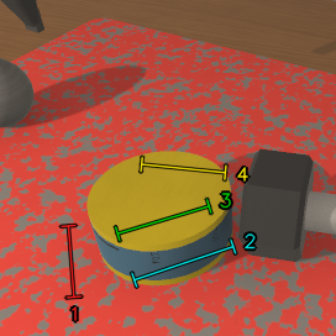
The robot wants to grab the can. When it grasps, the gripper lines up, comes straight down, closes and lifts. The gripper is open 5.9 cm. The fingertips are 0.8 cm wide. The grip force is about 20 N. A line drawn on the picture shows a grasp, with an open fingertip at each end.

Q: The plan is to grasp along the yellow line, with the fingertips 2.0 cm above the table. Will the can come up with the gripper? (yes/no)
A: no
